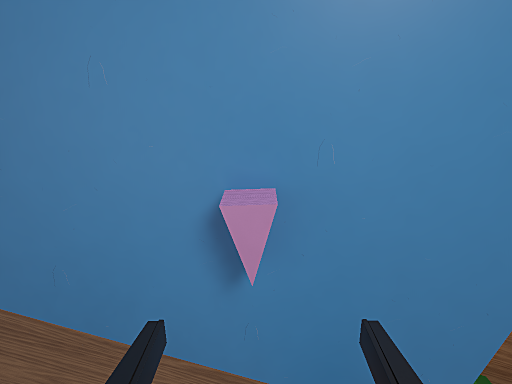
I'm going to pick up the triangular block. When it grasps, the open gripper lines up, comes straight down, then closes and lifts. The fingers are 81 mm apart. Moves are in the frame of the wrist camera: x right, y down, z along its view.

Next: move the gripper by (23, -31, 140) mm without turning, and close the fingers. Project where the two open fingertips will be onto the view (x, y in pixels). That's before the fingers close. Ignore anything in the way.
(238, 223) and (332, 222)

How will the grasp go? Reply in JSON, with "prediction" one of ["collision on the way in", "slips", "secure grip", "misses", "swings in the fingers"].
{"prediction": "collision on the way in"}

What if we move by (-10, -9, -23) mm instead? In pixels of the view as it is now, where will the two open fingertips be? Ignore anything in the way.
(117, 333) and (352, 333)

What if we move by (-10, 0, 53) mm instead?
(174, 290) and (312, 290)

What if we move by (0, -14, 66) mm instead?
(196, 261) and (324, 261)
